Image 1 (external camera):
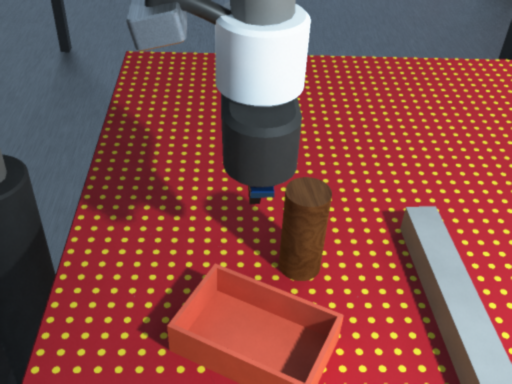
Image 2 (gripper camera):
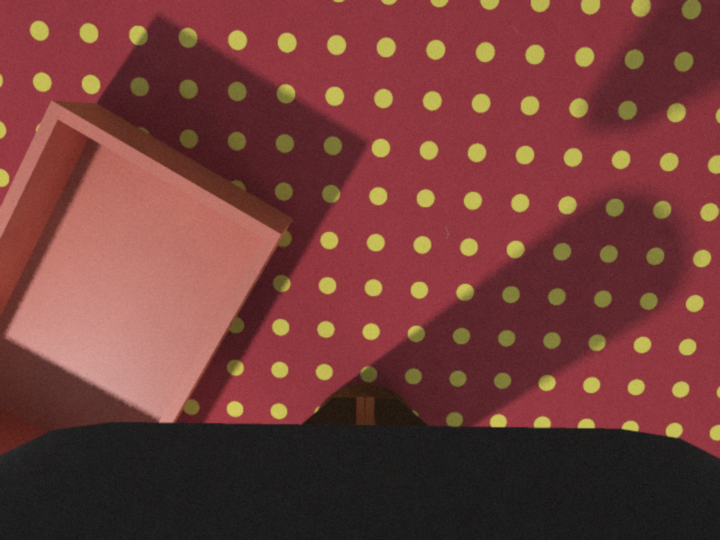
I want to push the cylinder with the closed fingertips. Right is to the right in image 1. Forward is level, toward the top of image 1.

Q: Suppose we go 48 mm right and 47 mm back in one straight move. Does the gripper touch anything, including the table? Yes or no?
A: No
